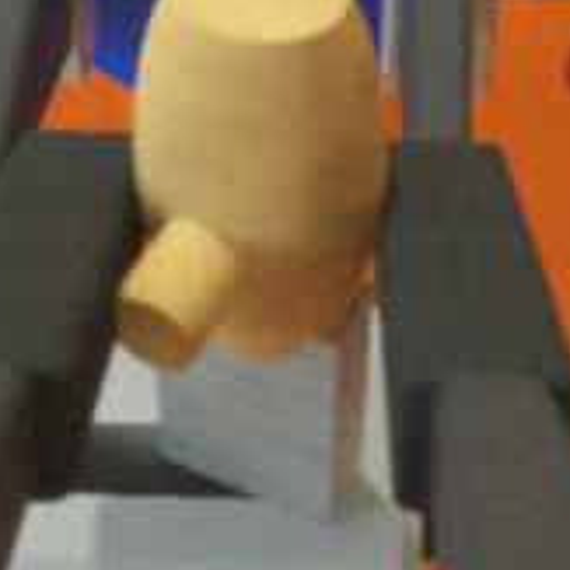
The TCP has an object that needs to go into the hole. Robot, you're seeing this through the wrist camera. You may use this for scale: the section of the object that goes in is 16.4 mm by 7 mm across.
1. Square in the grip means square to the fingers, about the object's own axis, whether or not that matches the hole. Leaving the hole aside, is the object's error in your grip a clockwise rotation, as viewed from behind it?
Yes

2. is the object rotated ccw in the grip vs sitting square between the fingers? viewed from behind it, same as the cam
no

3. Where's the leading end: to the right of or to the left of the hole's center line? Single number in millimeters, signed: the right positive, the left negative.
8.6

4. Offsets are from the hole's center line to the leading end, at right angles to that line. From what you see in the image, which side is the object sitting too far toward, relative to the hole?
The right

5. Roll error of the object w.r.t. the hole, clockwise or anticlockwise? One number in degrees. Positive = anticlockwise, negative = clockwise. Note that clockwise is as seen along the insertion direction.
-24

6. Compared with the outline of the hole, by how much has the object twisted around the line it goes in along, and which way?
Clockwise, 24°.

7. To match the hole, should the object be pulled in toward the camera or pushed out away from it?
Pushed out
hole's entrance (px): (164, 459)
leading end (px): (261, 463)
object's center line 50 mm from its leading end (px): (259, 34)
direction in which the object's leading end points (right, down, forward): [-0.02, 0.74, 0.67]

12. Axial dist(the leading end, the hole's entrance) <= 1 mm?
yes
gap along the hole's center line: 0.2 mm
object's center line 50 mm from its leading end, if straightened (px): (259, 34)
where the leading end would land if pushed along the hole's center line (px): (261, 464)
